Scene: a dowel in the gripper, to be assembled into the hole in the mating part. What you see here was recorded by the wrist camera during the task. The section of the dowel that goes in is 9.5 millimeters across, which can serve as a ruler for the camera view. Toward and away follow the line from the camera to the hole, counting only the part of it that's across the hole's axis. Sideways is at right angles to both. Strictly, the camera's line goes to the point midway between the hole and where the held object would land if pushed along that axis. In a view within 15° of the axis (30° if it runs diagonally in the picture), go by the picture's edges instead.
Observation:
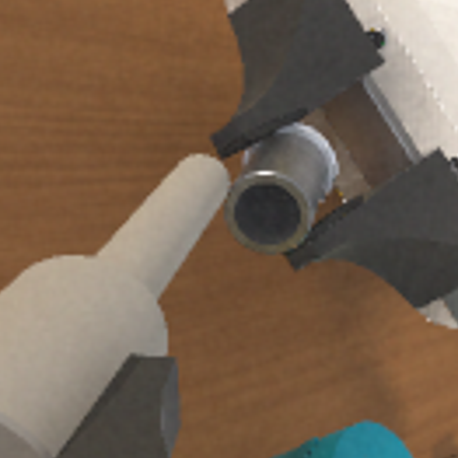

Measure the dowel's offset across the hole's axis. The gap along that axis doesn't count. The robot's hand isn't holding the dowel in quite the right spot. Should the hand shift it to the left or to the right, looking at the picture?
It should shift it to the right.
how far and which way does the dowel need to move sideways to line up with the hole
12.3 mm right
